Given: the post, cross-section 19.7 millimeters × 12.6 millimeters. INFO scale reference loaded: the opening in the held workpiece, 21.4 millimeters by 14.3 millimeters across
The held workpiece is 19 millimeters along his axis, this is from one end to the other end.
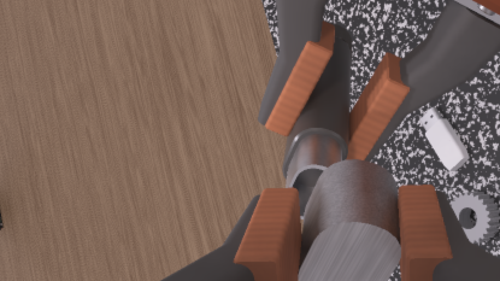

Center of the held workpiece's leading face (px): (350, 202)
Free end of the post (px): (311, 193)
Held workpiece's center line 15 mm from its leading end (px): (349, 253)
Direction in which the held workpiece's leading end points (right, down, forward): [0.00, -0.68, 0.74]
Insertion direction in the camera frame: [0.00, -0.66, 0.75]
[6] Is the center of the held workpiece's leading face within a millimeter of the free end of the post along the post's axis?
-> No
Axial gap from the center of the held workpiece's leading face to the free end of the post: 26 mm
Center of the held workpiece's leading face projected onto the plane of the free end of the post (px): (352, 134)
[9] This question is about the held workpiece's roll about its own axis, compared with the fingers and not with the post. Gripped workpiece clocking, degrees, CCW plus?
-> -23°
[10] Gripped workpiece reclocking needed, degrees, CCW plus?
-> +23°
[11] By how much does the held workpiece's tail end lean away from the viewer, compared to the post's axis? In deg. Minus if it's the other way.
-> 1
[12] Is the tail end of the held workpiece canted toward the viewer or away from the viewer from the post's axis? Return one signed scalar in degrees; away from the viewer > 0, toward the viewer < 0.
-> 1
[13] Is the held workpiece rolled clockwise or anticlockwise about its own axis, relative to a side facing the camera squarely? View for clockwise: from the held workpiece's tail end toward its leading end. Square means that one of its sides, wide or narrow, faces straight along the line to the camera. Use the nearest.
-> Clockwise
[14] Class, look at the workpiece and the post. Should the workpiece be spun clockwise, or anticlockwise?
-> clockwise
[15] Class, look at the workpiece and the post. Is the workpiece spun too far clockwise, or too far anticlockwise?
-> anticlockwise
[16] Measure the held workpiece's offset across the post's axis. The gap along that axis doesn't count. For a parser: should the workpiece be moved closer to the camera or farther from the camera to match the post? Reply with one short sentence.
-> It should be moved farther from the camera.
